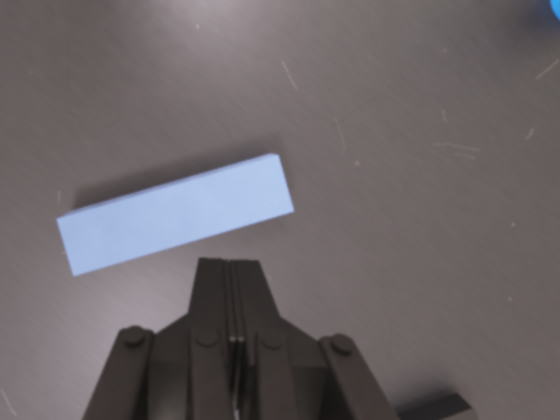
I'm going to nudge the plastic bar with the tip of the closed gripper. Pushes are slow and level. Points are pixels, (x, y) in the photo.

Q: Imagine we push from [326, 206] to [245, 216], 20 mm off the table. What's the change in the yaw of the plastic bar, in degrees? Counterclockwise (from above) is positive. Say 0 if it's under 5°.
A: 0
